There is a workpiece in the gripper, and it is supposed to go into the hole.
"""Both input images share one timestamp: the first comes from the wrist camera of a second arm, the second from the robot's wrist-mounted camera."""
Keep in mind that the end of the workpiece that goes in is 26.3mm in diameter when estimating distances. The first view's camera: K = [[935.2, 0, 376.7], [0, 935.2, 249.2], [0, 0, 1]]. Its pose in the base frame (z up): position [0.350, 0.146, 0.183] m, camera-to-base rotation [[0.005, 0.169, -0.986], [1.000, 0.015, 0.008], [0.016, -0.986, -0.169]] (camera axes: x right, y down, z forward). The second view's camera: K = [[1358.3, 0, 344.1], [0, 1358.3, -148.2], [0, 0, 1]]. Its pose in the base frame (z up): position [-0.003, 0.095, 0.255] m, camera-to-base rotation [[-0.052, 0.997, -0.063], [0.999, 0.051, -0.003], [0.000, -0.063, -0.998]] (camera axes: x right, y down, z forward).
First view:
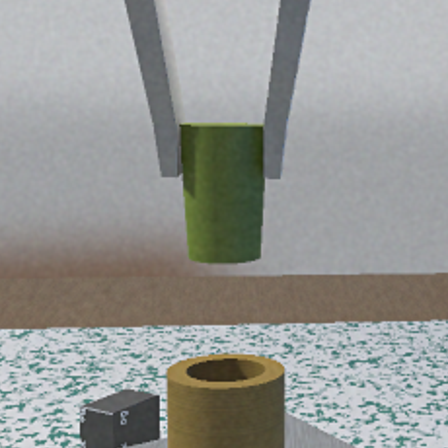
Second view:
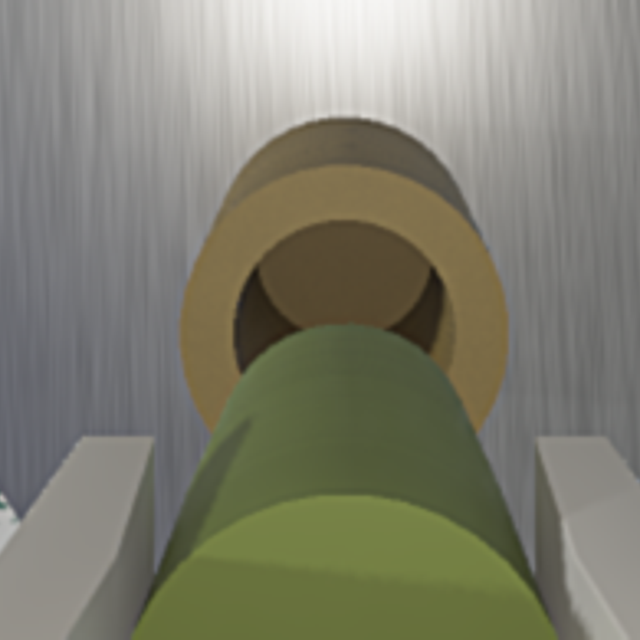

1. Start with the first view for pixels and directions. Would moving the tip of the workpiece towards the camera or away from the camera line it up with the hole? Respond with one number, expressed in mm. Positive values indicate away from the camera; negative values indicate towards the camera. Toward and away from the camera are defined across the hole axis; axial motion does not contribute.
0.0
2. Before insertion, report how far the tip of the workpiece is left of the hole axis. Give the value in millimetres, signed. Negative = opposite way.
0.0
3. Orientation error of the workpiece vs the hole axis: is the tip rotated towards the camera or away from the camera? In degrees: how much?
0°
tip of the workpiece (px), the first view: (224, 257)
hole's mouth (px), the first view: (226, 369)
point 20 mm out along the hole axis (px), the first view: (225, 312)
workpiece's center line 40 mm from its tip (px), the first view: (223, 136)
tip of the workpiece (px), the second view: (344, 455)
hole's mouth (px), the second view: (344, 332)
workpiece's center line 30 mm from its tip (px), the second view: (344, 618)
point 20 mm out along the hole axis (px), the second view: (344, 387)
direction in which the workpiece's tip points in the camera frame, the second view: [0.00, 0.06, 1.00]
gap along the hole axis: 38.7 mm
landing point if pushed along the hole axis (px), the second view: (344, 332)
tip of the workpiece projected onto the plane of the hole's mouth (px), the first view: (226, 369)
